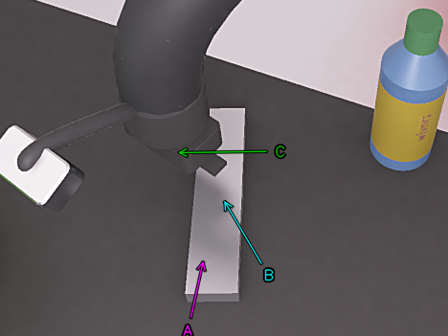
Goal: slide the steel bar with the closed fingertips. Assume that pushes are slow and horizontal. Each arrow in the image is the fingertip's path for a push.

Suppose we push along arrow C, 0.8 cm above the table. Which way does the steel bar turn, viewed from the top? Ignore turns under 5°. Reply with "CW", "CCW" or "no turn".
CCW
